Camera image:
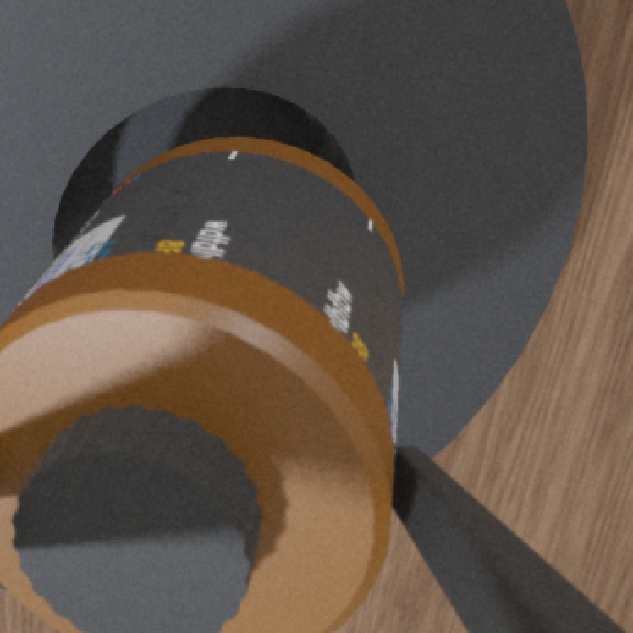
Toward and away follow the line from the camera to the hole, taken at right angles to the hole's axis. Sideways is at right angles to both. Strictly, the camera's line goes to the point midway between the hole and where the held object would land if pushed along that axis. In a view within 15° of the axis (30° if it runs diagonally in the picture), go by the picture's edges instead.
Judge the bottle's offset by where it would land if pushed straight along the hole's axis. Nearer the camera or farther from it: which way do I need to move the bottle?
Nearer the camera.

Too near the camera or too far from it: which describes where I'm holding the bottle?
Too far from it.

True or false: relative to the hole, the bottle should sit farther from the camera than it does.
False

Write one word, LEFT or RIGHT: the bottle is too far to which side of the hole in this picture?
RIGHT

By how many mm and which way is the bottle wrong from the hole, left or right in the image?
0.9 mm right

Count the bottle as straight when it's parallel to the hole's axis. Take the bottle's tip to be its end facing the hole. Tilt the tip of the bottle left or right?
Left

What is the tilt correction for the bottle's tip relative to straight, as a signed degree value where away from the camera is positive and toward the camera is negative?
-15°
